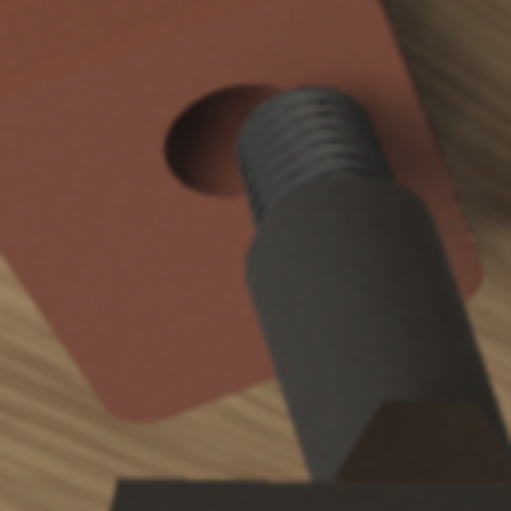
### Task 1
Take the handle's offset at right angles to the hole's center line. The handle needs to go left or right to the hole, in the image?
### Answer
Left

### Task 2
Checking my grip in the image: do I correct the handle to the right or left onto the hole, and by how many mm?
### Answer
Left, 6.8 mm

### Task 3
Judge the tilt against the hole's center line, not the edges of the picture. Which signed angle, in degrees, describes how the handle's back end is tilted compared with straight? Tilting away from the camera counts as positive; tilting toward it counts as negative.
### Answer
-9°

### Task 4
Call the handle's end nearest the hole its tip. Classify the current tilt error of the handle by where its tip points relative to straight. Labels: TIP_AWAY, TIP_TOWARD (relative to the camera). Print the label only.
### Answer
TIP_AWAY

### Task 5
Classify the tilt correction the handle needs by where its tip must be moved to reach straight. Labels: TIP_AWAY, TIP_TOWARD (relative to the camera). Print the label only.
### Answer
TIP_TOWARD

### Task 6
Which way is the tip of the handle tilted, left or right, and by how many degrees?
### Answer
Left, 2 degrees
